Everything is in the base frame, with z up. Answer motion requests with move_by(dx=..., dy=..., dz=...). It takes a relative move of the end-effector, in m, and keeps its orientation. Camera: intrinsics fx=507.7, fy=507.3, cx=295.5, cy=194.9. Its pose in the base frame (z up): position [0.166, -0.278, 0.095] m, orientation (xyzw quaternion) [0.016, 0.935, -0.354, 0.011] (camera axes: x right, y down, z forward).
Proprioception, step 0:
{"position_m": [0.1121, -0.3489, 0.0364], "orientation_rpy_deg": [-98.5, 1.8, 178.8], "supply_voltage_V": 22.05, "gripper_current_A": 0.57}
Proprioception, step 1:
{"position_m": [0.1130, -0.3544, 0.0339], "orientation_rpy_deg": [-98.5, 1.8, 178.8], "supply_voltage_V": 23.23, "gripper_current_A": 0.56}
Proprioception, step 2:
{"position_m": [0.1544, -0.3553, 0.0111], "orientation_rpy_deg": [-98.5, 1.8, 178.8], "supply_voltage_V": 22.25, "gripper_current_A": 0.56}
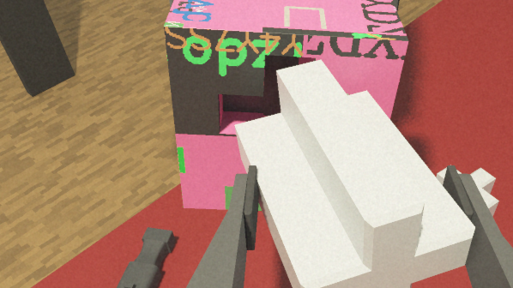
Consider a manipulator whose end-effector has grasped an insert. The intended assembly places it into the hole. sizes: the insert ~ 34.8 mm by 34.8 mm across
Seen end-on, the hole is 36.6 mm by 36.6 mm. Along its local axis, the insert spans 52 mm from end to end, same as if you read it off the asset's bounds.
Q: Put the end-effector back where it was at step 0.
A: move_by(dx=-0.0423, dy=0.0064, dz=0.0253)
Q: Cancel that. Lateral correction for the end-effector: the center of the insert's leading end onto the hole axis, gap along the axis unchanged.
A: move_by(dx=0.0043, dy=0.0004, dz=-0.0036)
